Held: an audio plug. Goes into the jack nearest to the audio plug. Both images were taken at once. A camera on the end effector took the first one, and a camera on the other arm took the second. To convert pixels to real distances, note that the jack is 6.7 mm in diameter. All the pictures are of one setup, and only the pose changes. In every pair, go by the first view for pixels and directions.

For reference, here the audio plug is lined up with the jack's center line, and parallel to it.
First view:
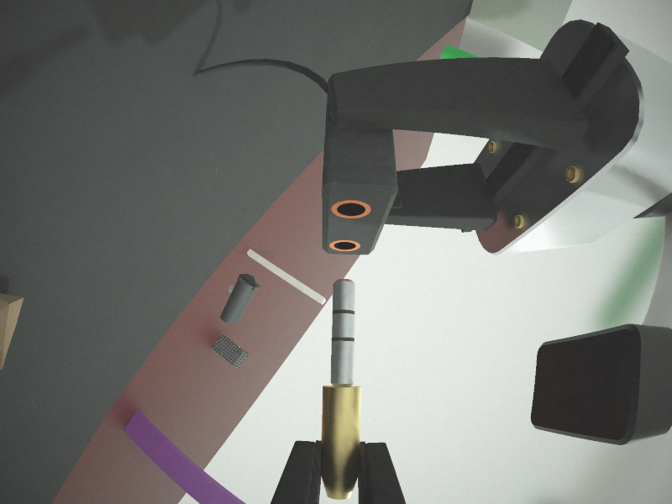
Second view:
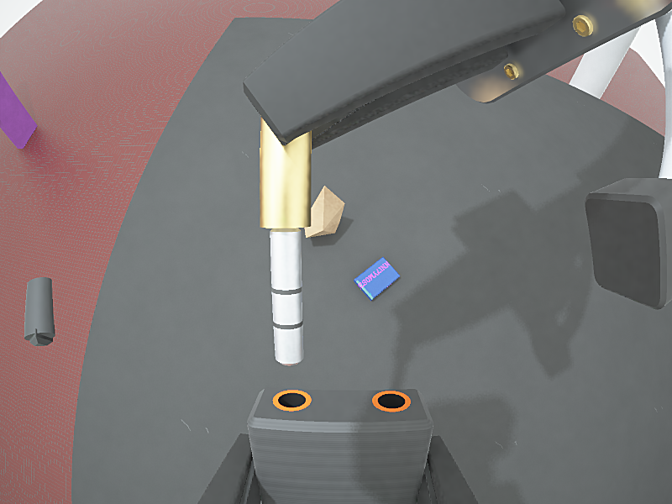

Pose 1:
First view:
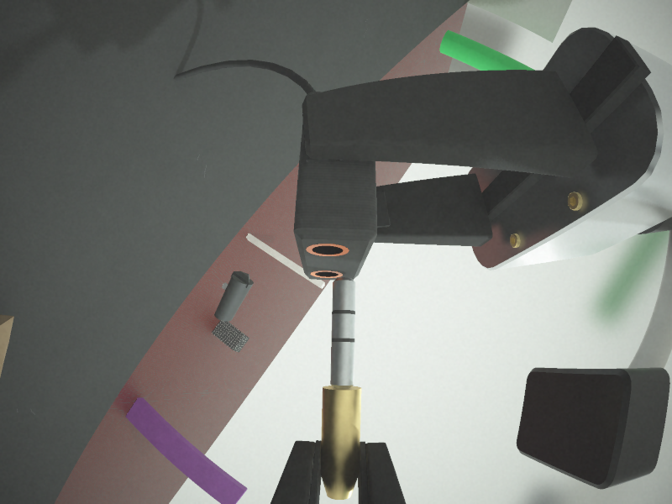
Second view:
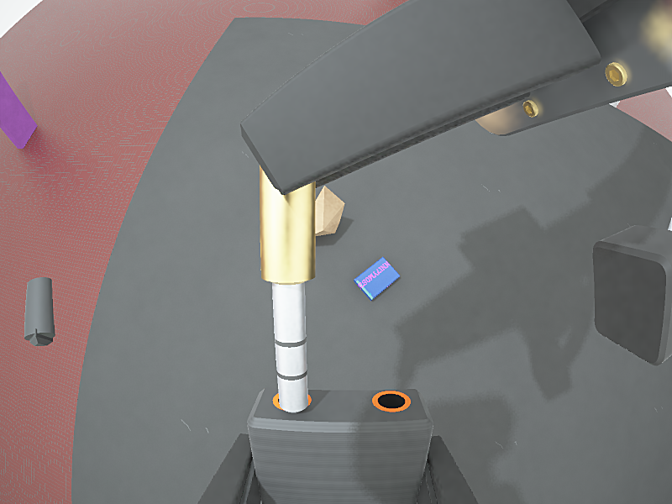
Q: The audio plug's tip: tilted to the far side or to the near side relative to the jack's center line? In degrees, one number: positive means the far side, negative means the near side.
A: 0

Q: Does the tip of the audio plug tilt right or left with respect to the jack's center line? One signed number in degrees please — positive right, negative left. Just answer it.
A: 0

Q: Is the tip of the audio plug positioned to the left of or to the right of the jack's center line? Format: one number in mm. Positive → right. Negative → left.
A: 5

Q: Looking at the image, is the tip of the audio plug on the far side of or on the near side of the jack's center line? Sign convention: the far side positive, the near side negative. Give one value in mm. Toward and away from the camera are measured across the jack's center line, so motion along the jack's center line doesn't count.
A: -1
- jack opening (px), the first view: (326, 274)
